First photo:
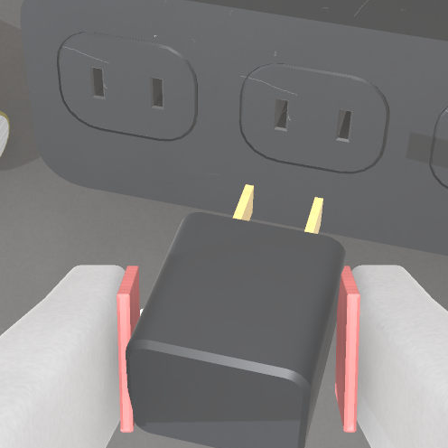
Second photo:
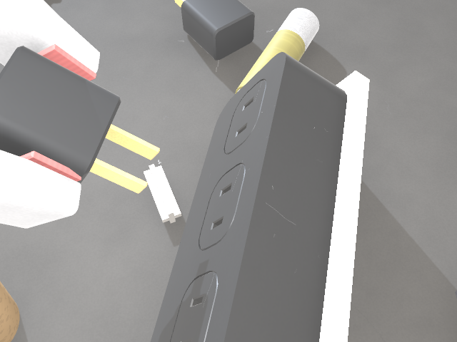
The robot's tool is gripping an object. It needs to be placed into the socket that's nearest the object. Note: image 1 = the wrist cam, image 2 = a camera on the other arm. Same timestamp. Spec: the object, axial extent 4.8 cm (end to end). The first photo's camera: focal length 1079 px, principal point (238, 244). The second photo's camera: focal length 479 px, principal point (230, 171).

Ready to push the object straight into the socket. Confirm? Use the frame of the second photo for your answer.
Yes. It's lined up and straight, so guide it straight in.
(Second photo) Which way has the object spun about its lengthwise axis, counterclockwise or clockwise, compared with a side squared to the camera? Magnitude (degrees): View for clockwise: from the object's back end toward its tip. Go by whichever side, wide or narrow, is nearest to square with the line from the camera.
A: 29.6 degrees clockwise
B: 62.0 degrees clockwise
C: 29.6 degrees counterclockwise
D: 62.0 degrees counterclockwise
C
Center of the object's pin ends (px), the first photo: (283, 203)
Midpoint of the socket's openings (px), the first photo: (312, 120)
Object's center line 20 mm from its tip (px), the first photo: (258, 278)
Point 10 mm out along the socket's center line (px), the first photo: (302, 150)
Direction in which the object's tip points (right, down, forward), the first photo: [0.24, -0.65, 0.72]
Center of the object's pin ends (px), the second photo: (150, 171)
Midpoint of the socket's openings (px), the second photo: (221, 206)
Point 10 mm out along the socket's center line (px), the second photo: (195, 193)
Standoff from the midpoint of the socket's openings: 26.2 mm
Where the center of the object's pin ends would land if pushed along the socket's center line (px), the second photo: (221, 205)
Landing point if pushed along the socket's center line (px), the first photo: (312, 120)
